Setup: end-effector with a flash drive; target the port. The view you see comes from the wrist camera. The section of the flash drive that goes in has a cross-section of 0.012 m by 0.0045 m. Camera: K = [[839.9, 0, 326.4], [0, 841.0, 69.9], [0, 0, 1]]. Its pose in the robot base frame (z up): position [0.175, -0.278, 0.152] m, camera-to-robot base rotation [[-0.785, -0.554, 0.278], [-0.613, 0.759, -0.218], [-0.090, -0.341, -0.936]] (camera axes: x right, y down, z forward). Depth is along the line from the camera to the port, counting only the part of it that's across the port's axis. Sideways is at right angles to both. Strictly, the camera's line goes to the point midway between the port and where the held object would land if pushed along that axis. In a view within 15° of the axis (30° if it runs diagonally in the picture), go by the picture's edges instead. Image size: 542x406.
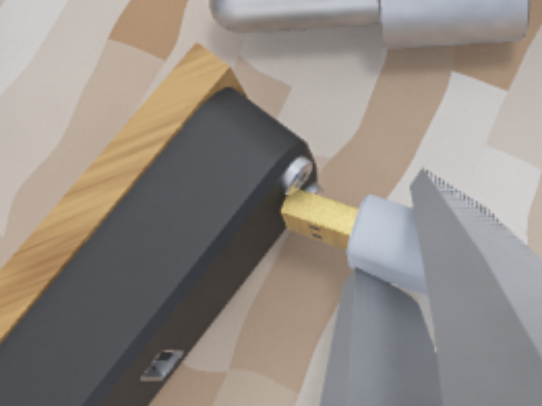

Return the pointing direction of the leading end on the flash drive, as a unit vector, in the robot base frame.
[0.95, 0.32, 0.00]
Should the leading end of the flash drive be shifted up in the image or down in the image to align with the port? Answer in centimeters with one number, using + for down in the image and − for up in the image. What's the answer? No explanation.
3.1
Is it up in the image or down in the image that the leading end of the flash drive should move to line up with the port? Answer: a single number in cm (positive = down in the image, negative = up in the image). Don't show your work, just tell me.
3.1
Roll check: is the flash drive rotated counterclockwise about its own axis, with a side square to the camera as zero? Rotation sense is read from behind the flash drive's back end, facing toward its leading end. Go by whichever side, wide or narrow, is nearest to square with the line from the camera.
no
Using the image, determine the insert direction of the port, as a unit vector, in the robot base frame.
[1.00, 0.00, 0.00]
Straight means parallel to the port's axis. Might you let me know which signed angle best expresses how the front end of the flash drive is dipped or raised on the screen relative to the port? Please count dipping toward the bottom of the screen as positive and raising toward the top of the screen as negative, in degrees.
+18°
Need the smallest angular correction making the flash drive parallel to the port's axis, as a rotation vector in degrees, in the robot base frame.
[0, 0, -18]
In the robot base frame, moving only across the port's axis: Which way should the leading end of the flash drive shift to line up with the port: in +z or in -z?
-z
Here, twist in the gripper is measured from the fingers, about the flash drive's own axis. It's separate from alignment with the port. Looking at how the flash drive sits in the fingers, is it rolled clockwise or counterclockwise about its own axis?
clockwise
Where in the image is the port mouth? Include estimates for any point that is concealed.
(162, 365)
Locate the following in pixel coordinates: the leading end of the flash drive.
(288, 208)
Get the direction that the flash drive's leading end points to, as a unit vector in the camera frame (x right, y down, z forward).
[-0.94, -0.29, 0.19]
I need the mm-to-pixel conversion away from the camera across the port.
1.5
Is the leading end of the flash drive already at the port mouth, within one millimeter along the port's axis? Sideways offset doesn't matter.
yes
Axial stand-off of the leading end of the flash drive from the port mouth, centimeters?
0.1 cm
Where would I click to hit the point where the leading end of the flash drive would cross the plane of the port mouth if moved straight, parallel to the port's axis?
(283, 204)
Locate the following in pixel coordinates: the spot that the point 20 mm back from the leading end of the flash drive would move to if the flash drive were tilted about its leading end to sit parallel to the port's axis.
(386, 284)
